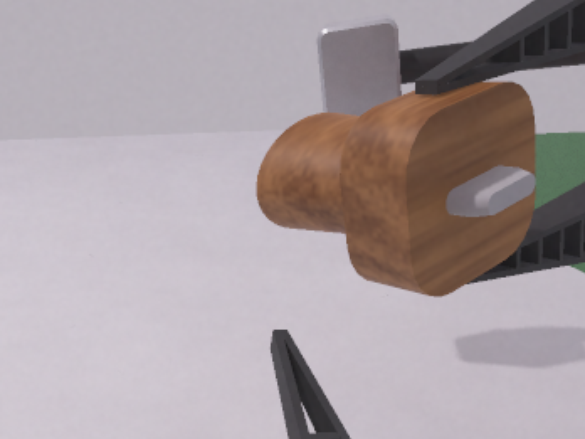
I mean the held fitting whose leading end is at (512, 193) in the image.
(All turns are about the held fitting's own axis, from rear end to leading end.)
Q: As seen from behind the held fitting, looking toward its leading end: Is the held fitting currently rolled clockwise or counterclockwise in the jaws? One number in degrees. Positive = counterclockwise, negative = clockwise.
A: -3

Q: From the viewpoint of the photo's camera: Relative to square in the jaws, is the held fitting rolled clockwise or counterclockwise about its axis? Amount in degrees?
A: counterclockwise, 3°
